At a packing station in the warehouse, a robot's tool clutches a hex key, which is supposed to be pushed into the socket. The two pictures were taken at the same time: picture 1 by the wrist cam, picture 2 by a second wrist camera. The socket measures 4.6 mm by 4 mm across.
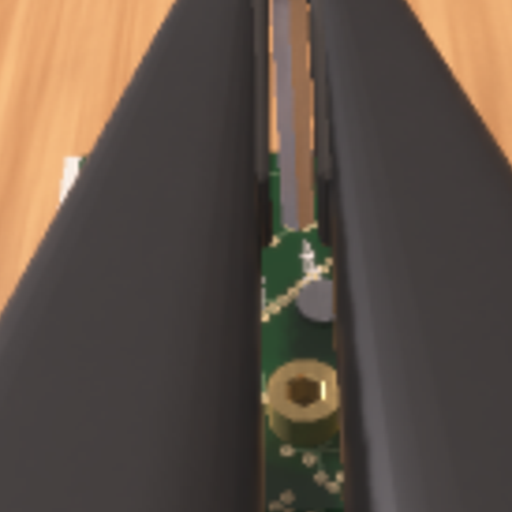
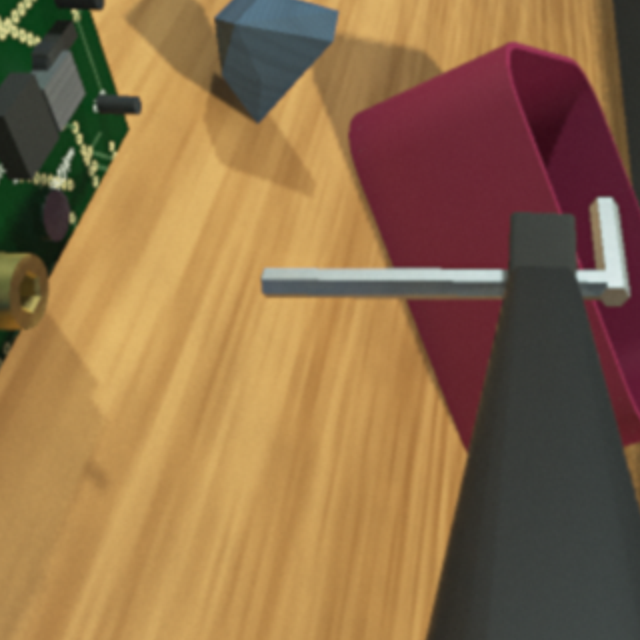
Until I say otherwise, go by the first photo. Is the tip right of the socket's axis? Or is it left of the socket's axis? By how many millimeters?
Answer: 0.3 mm left
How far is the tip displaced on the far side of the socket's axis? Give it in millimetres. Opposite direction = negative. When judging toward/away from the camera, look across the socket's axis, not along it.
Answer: 2.6
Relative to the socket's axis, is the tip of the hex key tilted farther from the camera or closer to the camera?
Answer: Closer
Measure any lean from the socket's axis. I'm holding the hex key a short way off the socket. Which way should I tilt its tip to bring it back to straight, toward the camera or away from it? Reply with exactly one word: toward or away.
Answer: away
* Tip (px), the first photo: (298, 219)
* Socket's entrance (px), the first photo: (305, 389)
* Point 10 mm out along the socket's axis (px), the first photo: (303, 340)
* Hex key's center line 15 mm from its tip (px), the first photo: (293, 115)
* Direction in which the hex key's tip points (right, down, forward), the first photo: [0.04, 0.83, 0.56]
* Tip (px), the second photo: (263, 283)
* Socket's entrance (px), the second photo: (30, 291)
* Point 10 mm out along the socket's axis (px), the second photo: (112, 294)
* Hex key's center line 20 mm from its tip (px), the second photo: (422, 284)
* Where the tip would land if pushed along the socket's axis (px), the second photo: (37, 275)
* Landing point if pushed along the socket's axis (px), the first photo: (302, 372)
